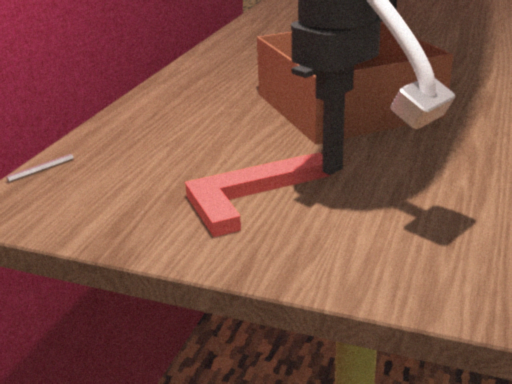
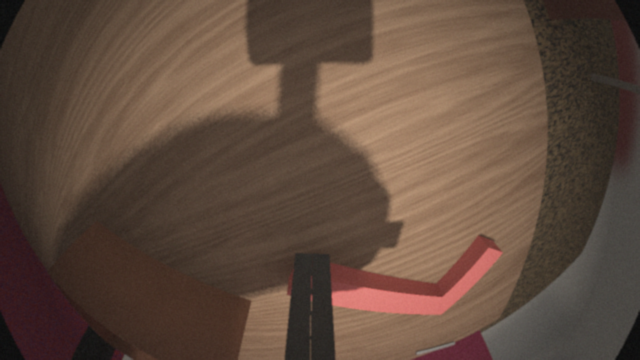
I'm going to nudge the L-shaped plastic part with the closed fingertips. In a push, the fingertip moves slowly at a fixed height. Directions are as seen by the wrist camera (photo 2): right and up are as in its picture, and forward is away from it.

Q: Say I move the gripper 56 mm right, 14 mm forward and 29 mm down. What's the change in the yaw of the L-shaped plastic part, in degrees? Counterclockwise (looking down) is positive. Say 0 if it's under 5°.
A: 0
